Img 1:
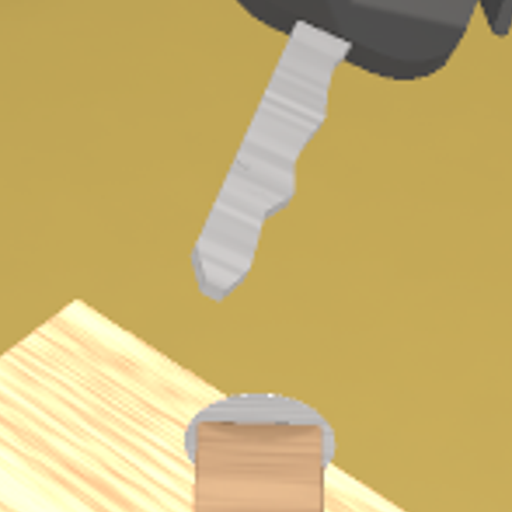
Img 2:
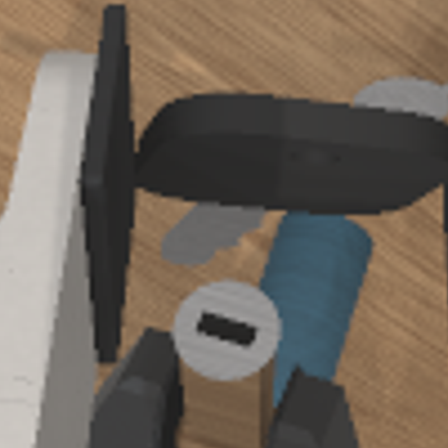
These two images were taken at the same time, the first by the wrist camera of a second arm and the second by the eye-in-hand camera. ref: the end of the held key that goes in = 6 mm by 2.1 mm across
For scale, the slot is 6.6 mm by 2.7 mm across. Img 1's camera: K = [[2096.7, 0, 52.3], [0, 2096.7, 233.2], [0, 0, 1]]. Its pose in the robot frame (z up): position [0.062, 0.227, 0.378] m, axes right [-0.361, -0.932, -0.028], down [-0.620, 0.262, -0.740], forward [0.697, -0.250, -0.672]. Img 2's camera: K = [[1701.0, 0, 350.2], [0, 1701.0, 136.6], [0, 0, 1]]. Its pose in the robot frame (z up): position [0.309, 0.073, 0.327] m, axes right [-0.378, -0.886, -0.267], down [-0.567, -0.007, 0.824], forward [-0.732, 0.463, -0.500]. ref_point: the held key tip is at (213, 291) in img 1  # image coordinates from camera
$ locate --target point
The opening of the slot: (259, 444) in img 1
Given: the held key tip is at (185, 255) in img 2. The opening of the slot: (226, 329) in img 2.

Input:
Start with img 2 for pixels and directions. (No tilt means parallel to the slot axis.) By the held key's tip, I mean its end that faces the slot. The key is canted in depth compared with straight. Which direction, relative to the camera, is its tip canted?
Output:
Away from the camera
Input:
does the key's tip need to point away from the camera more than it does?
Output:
no
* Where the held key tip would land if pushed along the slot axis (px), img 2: (190, 319)
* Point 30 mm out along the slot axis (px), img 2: (221, 210)
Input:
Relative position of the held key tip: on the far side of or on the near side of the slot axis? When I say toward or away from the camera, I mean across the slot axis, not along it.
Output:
Far side
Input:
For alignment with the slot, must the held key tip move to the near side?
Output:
Yes
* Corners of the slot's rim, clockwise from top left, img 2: (202, 310), (258, 327), (250, 348), (194, 331)
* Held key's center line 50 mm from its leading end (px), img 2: (316, 137)
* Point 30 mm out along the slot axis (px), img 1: (265, 191)
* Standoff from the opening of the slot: 0.0170 m
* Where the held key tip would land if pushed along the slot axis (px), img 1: (206, 442)
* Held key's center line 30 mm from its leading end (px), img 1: (321, 46)
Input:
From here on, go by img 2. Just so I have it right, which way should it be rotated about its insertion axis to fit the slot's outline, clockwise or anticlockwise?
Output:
Clockwise
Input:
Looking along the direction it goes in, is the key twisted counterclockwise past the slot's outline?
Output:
Yes.
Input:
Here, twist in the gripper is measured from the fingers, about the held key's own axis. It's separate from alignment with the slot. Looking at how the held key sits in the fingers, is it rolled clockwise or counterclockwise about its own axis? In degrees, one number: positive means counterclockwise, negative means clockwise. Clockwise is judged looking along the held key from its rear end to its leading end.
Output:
-1
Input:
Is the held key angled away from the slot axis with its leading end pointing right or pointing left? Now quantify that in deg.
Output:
Left, 13 deg
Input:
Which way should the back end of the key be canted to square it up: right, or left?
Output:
It should be canted left.
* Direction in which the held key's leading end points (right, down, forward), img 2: [-0.29, 0.25, 0.92]
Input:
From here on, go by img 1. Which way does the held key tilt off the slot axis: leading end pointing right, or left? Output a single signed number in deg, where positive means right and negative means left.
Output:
-18
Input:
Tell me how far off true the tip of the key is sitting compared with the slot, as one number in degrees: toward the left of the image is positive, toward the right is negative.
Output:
18°
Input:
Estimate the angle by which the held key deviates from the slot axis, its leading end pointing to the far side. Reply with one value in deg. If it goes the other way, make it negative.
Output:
10
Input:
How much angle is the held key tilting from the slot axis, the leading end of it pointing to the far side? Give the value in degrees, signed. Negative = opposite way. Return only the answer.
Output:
10
